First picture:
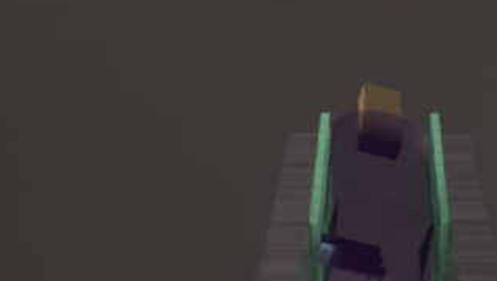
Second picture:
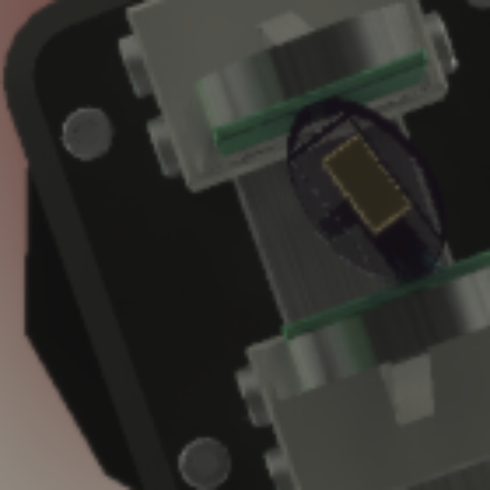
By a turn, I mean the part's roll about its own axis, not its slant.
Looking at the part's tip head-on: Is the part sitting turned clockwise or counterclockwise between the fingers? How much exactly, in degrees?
Counterclockwise, 17°
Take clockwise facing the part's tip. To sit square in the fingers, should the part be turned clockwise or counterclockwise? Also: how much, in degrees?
Clockwise, 17°
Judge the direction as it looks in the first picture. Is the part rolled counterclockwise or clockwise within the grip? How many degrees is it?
Clockwise, 17°
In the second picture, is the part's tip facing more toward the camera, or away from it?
Toward
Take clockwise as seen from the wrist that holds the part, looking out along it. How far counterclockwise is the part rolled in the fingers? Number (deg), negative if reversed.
-17
